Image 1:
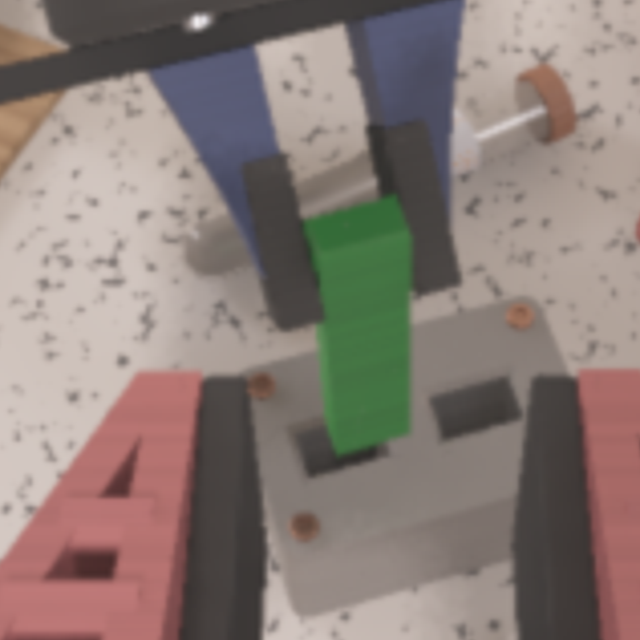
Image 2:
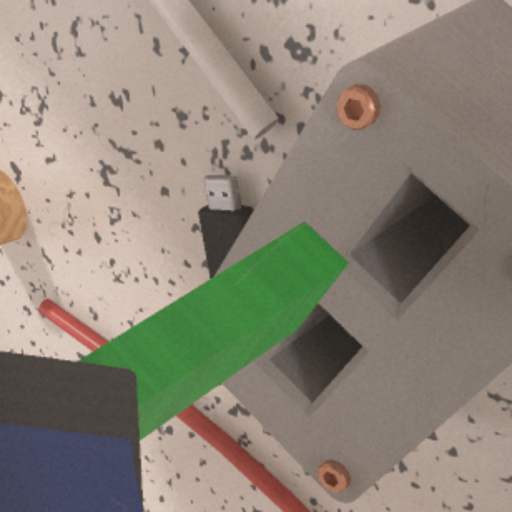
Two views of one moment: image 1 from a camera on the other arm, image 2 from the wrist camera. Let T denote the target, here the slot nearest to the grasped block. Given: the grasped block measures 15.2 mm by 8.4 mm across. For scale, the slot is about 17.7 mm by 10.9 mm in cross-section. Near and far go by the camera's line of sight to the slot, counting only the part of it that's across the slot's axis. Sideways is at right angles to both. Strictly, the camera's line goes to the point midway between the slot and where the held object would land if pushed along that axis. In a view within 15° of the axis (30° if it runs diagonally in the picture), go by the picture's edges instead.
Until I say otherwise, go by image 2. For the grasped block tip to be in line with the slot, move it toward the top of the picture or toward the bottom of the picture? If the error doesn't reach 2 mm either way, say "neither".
Down
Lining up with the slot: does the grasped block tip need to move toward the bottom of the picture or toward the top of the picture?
Down
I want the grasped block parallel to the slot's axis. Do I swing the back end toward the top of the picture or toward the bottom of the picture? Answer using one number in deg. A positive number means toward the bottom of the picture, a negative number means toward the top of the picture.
0
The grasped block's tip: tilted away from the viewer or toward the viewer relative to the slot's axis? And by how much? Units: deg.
1° away
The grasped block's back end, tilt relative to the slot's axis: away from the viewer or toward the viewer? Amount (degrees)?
1° toward
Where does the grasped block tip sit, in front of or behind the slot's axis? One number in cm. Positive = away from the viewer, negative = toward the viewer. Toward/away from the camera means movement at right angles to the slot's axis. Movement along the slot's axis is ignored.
0.54
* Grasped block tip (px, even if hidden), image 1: (368, 428)
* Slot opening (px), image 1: (342, 441)
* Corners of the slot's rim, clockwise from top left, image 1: (293, 430), (375, 407), (391, 452), (307, 475)
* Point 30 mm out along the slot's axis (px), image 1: (337, 369)
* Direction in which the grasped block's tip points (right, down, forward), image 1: [0.02, 0.51, 0.86]
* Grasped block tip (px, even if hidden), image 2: (304, 274)
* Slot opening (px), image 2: (400, 245)
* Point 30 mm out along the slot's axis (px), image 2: (272, 334)
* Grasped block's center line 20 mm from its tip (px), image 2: (214, 334)
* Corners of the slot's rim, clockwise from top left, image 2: (405, 176), (464, 229), (395, 308), (342, 258)
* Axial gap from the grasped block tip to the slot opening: 1.35 cm
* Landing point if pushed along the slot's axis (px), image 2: (358, 238)
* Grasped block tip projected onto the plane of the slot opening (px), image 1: (369, 458)
